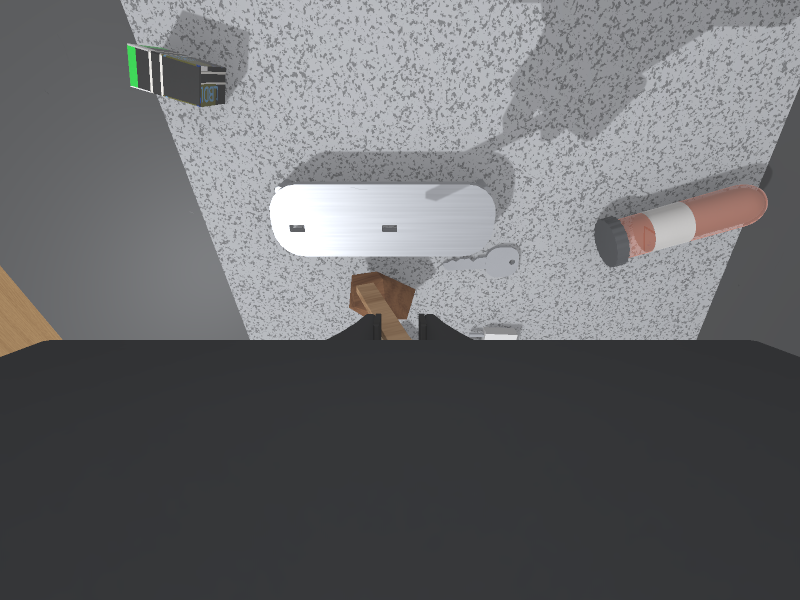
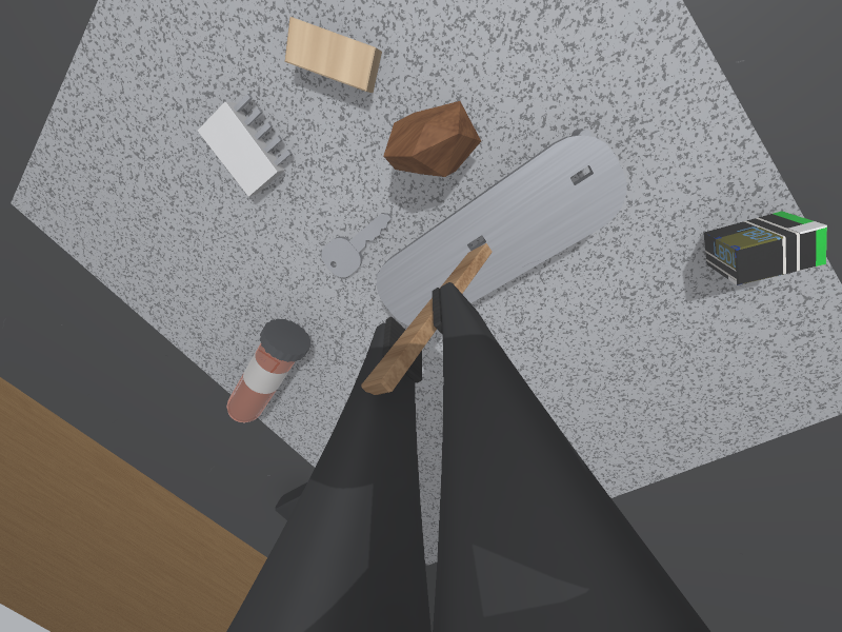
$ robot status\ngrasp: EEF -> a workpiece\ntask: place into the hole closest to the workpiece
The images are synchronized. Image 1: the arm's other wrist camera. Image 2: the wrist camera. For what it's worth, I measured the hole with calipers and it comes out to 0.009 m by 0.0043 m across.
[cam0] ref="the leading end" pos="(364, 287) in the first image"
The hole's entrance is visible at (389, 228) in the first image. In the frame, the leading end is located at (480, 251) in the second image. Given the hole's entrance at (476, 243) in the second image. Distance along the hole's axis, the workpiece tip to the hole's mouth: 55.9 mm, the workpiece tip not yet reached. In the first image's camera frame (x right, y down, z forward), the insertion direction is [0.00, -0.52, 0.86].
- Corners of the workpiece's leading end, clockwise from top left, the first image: (356, 285), (372, 282), (372, 288), (357, 291)
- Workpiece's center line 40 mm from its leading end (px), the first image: (394, 335)
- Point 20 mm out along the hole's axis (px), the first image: (388, 241)
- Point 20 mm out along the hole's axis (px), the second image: (474, 255)
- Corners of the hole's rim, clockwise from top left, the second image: (466, 244), (482, 234), (486, 242), (471, 251)
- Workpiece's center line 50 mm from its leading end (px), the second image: (414, 338)
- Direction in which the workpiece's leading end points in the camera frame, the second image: [0.46, -0.57, 0.68]
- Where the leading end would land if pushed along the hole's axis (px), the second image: (485, 217)
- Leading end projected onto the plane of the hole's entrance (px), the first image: (372, 241)

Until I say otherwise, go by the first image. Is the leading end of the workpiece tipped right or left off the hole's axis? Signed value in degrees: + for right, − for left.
-21

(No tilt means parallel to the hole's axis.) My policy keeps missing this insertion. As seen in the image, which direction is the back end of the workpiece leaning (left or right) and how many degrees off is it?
Right, 21 degrees

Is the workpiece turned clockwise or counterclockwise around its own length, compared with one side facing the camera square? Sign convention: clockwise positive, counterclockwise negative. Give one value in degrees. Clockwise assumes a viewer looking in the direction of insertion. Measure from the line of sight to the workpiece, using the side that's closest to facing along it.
+24

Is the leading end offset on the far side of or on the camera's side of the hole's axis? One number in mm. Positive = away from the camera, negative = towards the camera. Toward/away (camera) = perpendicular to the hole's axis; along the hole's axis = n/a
+10
